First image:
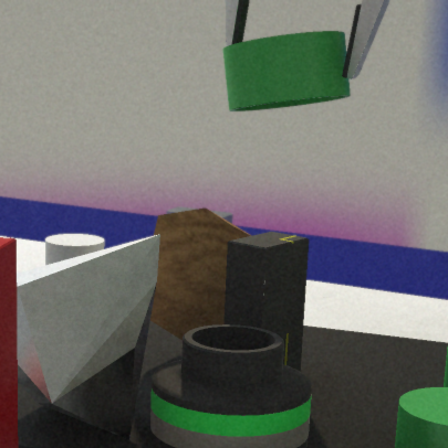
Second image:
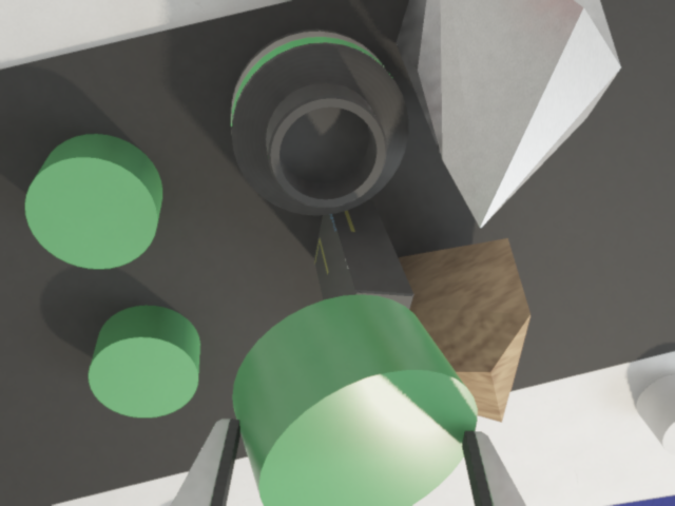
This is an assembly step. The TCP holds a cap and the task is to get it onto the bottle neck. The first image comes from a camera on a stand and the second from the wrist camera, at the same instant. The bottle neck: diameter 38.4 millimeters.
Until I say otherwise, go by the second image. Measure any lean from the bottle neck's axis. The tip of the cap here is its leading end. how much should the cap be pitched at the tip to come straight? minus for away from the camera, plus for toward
-6°

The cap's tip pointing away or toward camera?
toward

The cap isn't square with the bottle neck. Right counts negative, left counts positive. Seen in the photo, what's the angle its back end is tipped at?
-10°

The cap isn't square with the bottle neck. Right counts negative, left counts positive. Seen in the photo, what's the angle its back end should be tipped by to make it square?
10°

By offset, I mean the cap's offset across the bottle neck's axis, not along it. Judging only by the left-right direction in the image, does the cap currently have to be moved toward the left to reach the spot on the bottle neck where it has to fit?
No

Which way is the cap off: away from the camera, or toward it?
away

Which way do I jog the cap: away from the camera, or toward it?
toward
